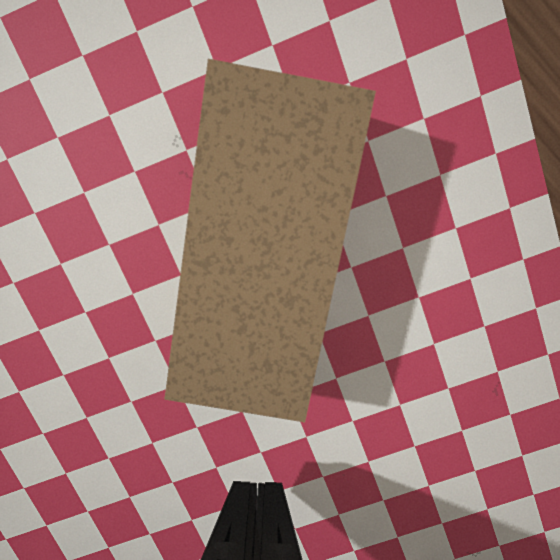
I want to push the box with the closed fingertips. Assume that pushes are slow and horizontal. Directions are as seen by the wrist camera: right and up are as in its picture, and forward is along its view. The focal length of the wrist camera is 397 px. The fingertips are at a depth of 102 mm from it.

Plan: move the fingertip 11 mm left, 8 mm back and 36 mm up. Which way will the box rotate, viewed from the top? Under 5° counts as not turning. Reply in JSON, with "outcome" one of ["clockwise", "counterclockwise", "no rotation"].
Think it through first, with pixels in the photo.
The push goes from (257, 496) to (208, 360).
In the photo, it goes mostly up.
The center of mass is at (263, 251).
The push's line passes left of the center of mass.
Pushing up, left of the center of mass, turns it clockwise.
Answer: {"outcome": "clockwise"}

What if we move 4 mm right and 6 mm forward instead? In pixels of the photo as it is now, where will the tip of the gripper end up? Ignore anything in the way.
(271, 484)
